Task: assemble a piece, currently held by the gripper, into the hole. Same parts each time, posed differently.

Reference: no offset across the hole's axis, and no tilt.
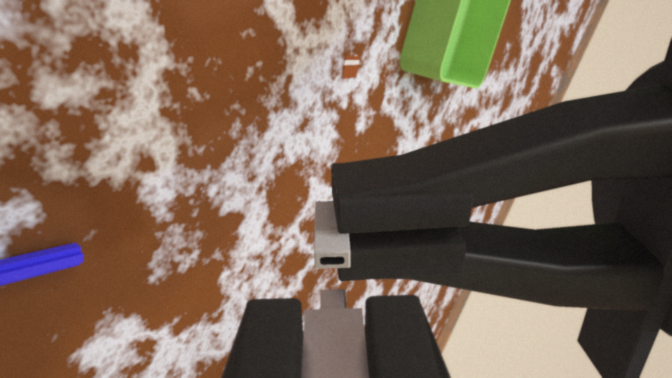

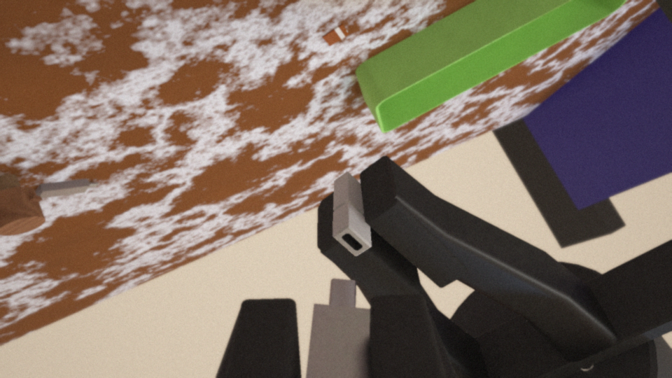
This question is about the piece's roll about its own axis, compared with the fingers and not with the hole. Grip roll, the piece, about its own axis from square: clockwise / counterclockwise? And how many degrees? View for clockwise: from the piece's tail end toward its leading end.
clockwise, 5°
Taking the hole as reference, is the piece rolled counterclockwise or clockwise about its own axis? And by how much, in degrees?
counterclockwise, 44°
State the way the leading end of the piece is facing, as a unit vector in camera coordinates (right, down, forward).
[0.06, -0.66, 0.75]

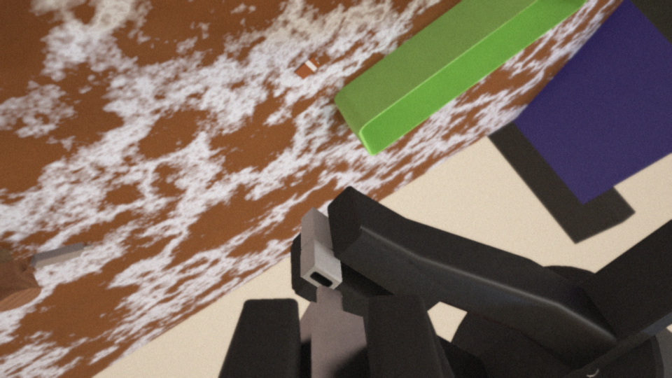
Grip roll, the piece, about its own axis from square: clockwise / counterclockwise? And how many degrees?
clockwise, 26°
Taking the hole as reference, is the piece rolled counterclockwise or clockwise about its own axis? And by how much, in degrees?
counterclockwise, 16°
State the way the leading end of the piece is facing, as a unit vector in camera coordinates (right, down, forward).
[-0.05, -0.51, 0.86]

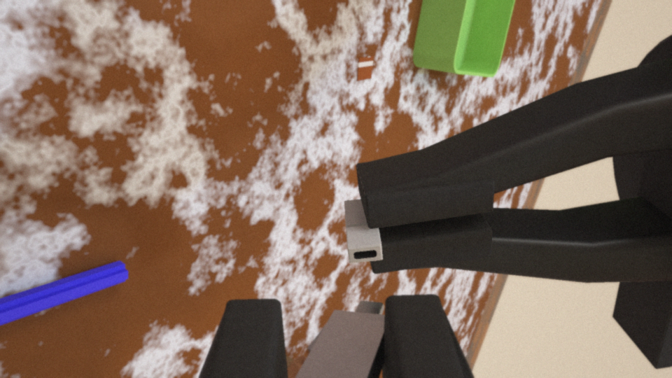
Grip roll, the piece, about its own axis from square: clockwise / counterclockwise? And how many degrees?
counterclockwise, 3°
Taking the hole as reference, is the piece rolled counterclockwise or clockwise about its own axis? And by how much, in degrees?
clockwise, 1°
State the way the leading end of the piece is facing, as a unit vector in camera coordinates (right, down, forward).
[0.29, -0.28, 0.91]

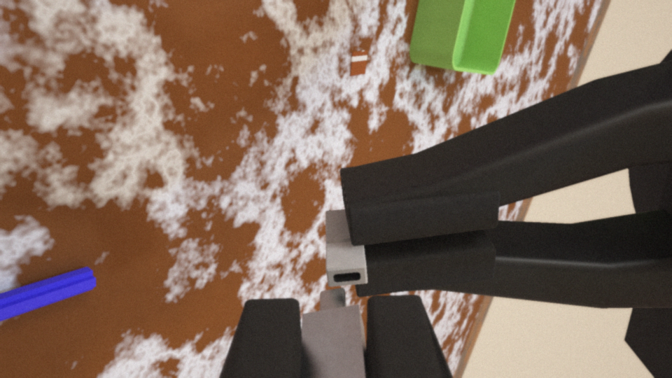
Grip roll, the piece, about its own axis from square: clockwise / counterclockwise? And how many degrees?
counterclockwise, 10°
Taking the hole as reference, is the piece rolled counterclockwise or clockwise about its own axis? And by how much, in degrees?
counterclockwise, 6°
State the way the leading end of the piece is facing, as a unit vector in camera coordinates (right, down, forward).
[-0.02, -0.49, 0.87]
